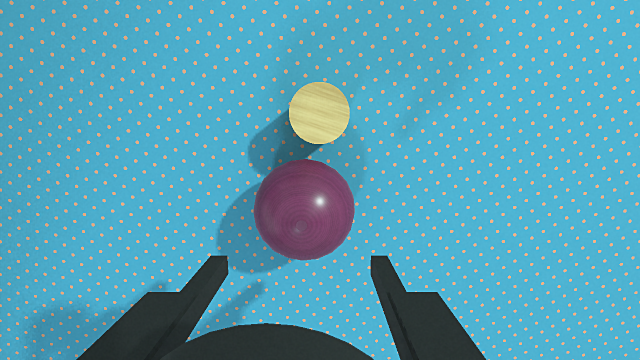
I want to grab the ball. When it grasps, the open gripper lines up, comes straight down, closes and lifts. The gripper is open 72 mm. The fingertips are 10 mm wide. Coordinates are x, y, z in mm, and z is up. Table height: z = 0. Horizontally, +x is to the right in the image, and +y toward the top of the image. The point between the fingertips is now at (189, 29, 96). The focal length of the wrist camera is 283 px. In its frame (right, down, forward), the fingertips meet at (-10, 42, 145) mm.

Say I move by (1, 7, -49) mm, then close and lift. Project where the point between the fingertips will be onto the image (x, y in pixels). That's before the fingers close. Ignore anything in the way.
(306, 219)

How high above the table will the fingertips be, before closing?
47 mm

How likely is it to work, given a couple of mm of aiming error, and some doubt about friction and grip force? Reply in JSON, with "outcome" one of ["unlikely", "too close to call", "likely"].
{"outcome": "too close to call"}

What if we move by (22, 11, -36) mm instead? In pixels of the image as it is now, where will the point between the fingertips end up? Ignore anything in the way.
(338, 220)

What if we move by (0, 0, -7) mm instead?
(300, 257)
